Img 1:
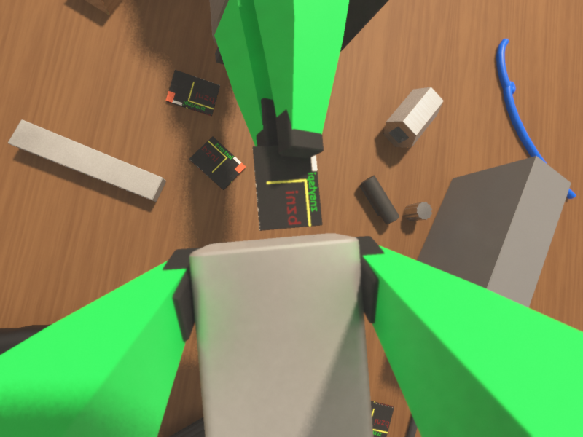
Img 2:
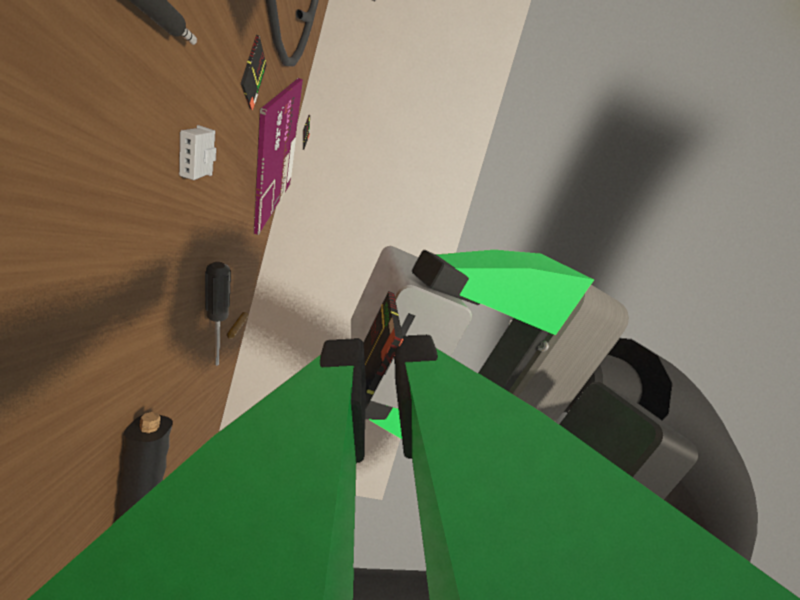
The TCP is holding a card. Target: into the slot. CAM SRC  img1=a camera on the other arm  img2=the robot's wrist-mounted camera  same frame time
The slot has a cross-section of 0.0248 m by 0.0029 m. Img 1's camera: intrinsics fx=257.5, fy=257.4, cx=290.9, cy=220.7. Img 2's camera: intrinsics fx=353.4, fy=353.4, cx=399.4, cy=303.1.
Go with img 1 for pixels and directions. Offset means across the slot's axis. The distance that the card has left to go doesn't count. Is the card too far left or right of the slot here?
right
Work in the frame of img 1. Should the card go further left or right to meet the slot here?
left
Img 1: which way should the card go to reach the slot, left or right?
left
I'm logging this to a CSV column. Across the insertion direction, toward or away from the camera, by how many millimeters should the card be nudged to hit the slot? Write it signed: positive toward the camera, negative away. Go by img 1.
11
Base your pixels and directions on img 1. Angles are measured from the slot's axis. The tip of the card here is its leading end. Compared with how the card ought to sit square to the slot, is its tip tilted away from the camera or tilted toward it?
Toward it
